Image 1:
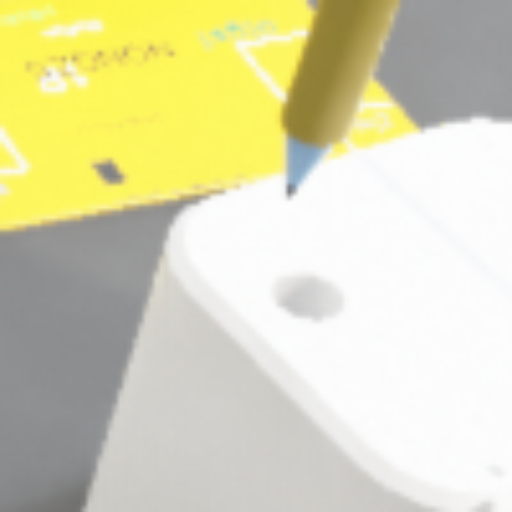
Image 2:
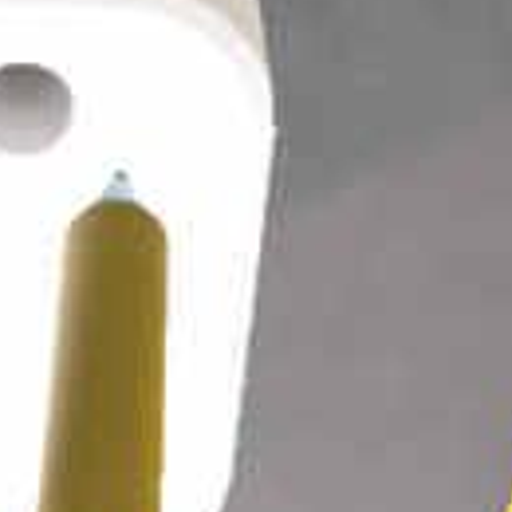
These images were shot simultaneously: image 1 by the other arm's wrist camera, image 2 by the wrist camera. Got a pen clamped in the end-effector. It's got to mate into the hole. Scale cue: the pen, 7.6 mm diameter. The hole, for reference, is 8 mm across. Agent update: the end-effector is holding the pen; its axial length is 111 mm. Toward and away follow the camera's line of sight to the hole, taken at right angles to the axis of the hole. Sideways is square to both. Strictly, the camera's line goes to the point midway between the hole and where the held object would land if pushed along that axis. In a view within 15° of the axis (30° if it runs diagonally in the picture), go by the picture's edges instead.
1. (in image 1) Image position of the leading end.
[287, 197]

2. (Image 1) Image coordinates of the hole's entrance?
[307, 295]

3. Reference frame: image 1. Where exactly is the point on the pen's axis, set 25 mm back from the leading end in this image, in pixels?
[351, 21]

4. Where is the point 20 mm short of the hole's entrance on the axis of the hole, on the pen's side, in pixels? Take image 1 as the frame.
[358, 153]

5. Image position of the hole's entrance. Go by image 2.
[22, 110]

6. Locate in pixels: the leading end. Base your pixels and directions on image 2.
[120, 174]

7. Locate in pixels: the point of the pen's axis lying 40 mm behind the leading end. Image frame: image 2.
[101, 483]

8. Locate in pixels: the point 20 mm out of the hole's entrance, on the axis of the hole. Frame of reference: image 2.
[21, 251]

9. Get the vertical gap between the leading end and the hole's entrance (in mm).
8.4 mm

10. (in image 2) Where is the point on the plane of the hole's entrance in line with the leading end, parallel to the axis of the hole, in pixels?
[117, 117]

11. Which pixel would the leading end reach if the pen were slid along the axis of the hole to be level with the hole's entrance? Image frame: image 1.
[268, 254]

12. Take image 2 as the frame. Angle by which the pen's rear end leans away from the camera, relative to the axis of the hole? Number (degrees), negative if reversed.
-3

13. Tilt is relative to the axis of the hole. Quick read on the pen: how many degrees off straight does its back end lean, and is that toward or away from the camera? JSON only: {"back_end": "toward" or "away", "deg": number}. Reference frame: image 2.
{"back_end": "toward", "deg": 3}

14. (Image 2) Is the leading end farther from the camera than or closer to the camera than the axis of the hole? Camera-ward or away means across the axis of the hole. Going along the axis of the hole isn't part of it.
Farther

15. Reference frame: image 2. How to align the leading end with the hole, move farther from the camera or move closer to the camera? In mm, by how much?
Closer, 0.8 mm

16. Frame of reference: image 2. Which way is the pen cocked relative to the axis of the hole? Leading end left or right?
Right

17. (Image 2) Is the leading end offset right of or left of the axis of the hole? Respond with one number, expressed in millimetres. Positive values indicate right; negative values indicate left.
+7.2
